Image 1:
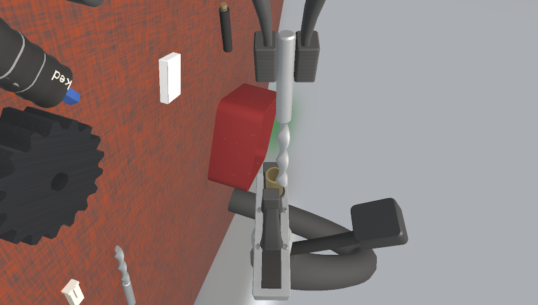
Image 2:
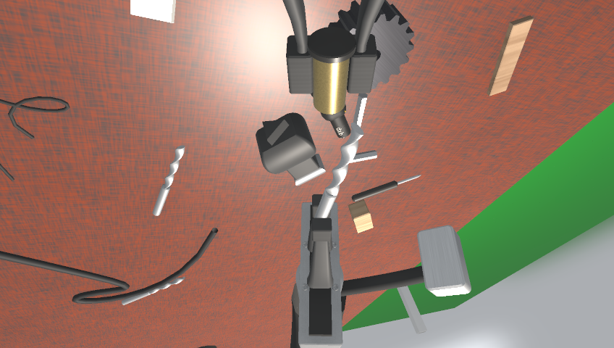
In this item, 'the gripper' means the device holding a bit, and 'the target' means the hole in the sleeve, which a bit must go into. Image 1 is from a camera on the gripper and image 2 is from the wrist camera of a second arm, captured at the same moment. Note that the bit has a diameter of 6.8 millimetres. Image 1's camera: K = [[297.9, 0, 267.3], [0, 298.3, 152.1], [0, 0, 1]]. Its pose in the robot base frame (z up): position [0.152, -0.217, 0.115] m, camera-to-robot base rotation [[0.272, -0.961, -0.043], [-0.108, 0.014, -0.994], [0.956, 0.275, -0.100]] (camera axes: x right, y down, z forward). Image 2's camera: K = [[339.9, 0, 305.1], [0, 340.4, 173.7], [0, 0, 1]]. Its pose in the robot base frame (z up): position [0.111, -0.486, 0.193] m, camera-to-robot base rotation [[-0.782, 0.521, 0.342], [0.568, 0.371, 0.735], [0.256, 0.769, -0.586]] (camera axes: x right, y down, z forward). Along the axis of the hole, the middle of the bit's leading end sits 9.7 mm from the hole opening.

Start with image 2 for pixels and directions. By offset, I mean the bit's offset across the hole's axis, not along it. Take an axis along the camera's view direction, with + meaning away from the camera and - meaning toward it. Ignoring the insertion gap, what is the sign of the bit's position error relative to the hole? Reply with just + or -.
-

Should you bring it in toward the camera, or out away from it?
Out away from it

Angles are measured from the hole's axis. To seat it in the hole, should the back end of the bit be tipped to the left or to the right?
right

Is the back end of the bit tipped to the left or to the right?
left
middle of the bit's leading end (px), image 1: [281, 183]
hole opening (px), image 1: [274, 174]
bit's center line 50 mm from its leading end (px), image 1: [283, 117]
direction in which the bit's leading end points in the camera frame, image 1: [0.02, 0.67, 0.75]
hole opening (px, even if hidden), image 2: [329, 103]
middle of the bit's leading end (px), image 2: [357, 128]
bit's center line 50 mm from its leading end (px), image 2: [330, 192]
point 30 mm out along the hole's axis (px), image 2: [327, 152]
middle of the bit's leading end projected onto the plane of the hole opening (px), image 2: [360, 110]
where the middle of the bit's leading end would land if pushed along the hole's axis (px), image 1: [281, 190]

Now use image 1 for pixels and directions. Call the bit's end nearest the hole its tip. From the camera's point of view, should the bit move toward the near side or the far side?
Toward the far side.

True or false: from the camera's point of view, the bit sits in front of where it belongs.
True
